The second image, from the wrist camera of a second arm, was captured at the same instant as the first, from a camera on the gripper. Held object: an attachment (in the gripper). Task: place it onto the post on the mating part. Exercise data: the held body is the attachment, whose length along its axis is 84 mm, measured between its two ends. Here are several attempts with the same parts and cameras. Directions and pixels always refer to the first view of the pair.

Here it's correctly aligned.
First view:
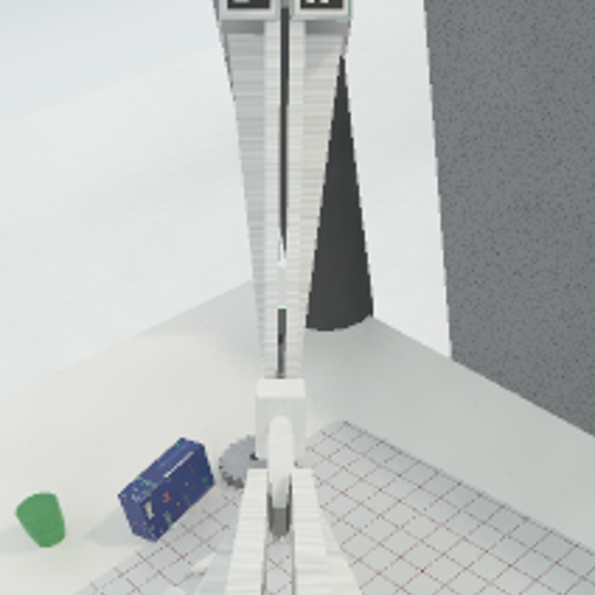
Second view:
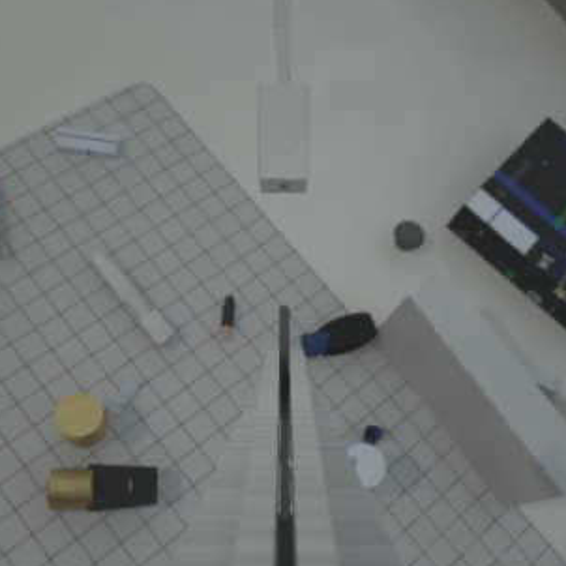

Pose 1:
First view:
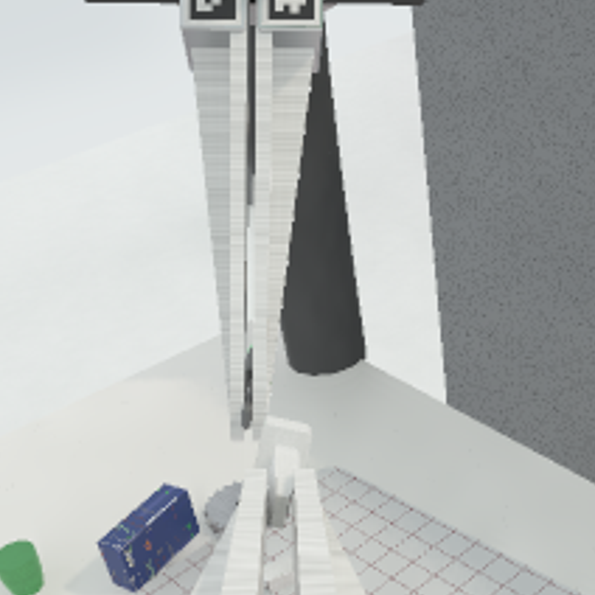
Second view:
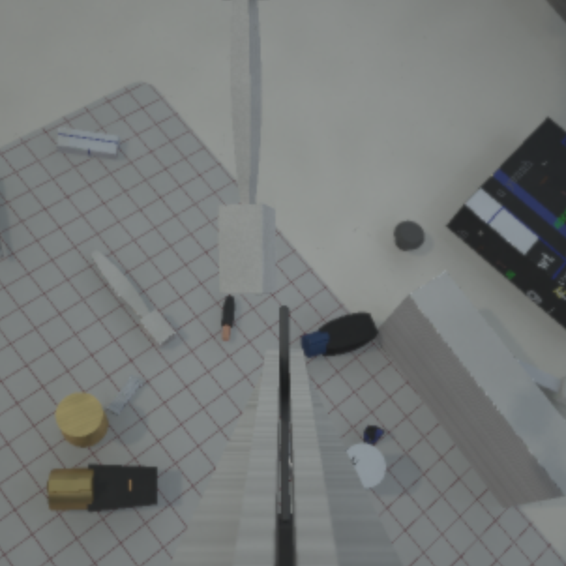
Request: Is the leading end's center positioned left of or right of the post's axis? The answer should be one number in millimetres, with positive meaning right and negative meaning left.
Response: 9
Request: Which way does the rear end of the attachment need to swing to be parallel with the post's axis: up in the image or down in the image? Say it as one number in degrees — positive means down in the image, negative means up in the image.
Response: 5.3
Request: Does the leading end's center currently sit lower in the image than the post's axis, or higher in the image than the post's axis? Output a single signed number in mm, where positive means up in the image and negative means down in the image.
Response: -7
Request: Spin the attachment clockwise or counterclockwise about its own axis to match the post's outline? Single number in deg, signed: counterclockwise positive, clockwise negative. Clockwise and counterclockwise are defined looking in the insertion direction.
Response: 11.8
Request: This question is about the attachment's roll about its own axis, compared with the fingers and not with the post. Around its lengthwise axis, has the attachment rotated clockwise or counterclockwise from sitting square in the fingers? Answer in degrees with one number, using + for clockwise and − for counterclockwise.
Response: 11.8
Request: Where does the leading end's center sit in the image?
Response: (281, 447)
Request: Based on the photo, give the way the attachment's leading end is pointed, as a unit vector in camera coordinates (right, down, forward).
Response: [0.01, -0.18, 0.98]
